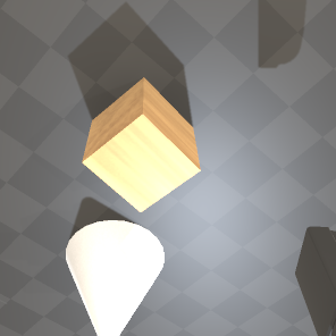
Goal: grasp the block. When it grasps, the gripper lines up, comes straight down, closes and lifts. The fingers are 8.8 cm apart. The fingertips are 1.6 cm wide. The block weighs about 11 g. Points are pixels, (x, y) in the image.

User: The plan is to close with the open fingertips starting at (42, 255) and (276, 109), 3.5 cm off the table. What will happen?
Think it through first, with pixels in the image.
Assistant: Way in: clear.
Between the pads: nothing. They close 0.8 cm short of it.
Answer: The fingers miss it, and close on air.
